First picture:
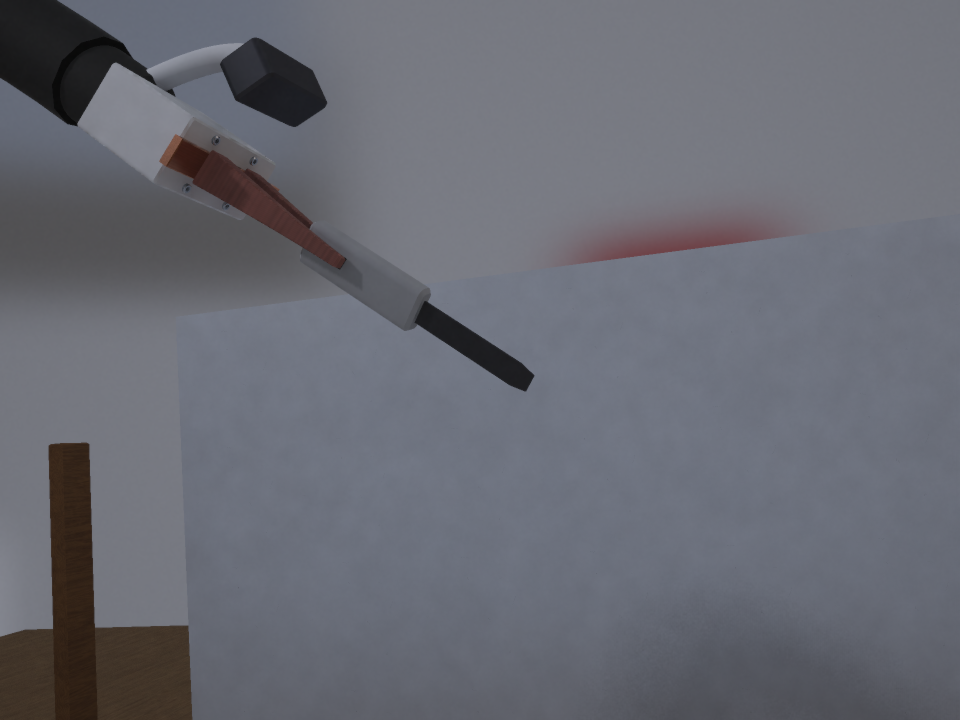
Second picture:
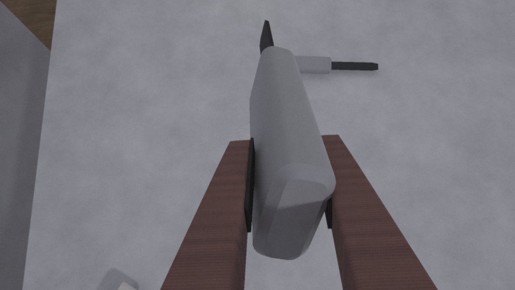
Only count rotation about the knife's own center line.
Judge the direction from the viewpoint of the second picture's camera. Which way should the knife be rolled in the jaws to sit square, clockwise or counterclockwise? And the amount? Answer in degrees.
counterclockwise, 19°

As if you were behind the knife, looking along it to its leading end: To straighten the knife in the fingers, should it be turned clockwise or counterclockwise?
counterclockwise

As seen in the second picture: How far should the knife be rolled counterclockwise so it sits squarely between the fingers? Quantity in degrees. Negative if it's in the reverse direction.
+19

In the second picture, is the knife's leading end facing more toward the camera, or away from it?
away
